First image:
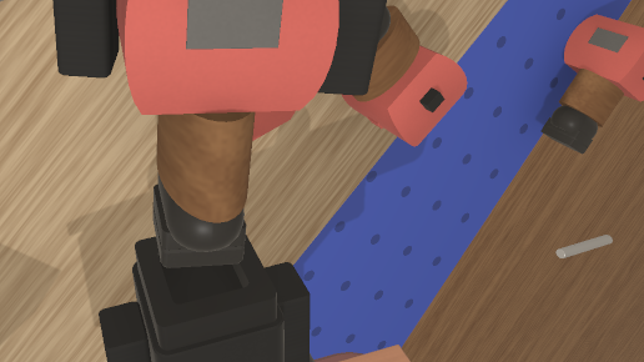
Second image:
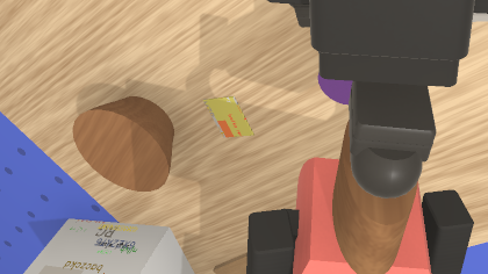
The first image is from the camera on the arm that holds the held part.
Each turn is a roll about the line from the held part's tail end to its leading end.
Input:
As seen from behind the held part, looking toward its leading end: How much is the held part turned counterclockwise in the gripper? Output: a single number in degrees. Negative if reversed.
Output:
+13

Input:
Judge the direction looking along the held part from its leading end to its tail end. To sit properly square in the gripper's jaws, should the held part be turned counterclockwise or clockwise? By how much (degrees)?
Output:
13° counterclockwise

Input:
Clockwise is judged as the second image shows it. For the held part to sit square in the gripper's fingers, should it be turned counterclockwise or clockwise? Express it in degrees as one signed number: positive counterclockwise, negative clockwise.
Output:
+13
